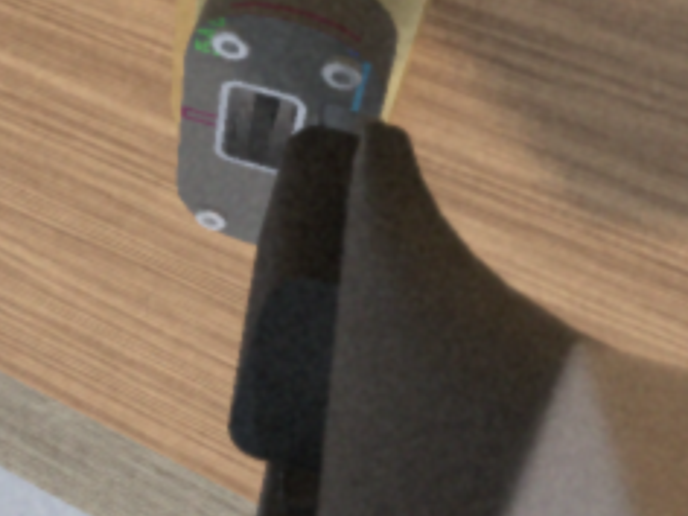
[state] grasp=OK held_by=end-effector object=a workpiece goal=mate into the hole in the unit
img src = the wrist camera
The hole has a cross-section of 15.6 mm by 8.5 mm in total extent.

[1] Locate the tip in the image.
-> (336, 168)

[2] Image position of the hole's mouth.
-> (258, 129)

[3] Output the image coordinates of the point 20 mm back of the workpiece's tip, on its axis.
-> (331, 281)

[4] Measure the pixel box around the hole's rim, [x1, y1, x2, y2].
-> [221, 83, 299, 172]

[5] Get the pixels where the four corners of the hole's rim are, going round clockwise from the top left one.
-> (229, 83), (299, 102), (285, 172), (221, 154)

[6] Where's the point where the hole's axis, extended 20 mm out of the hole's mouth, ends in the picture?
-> (206, 282)

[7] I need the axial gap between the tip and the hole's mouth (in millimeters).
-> 7.2

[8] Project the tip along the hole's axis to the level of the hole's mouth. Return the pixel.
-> (350, 115)

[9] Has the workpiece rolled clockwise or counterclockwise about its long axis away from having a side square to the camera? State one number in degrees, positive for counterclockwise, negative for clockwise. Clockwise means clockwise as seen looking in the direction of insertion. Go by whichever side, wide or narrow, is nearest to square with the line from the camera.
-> -13

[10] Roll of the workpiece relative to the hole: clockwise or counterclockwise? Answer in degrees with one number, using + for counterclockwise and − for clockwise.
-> -4

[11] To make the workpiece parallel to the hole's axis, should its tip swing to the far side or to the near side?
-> Near side

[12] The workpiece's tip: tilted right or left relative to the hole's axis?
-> Left

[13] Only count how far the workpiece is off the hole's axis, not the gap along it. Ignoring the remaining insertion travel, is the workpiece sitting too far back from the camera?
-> No.

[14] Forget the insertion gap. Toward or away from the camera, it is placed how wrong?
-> Too much toward the camera
